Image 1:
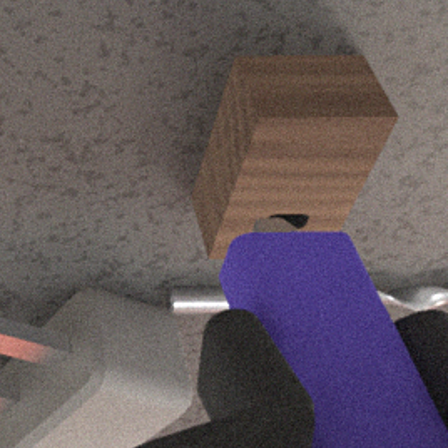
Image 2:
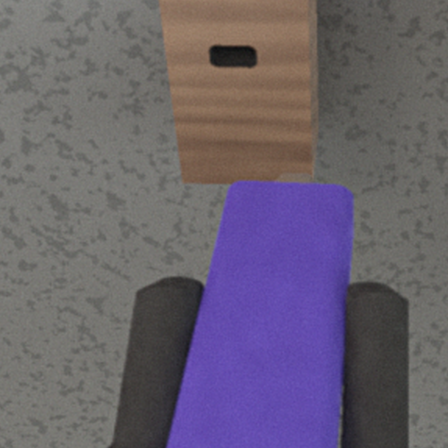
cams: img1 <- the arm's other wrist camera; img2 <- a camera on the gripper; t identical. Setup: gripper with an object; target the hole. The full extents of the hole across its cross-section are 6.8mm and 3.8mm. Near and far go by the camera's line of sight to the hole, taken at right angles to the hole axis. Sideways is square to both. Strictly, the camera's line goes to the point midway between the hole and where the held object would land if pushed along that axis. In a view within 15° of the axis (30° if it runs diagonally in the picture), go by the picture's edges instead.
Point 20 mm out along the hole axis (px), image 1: (325, 324)
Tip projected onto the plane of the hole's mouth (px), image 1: (248, 169)
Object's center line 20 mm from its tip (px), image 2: (279, 291)
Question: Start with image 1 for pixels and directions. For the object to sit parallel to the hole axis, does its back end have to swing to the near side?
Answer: No
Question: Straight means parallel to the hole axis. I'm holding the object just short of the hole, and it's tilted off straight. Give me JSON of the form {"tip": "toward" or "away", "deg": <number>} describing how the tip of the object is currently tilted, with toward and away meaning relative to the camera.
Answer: {"tip": "away", "deg": 2}
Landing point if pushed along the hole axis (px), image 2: (303, 130)
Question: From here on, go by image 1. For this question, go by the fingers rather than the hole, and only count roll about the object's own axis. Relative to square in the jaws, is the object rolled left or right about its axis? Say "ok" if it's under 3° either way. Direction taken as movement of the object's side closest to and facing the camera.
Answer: ok
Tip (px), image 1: (268, 223)
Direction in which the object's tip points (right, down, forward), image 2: [0.04, -0.60, 0.80]
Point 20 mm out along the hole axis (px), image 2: (210, 145)
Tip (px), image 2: (296, 178)
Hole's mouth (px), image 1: (286, 221)
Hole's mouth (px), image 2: (233, 56)
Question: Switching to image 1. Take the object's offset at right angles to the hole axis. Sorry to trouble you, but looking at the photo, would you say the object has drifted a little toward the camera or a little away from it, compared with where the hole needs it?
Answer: toward
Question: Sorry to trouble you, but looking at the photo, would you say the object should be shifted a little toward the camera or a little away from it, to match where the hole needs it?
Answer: away
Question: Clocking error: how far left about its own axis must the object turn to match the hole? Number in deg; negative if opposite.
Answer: 0
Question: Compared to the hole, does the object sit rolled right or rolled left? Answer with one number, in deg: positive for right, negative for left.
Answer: 0
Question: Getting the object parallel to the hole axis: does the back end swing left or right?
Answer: Left
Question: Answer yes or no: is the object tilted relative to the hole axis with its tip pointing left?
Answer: Yes
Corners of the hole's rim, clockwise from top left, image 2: (207, 44), (256, 45), (258, 68), (210, 67)
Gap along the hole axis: 11.0 mm
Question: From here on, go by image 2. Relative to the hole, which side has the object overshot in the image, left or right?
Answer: Right
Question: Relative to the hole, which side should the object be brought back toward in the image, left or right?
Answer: Left
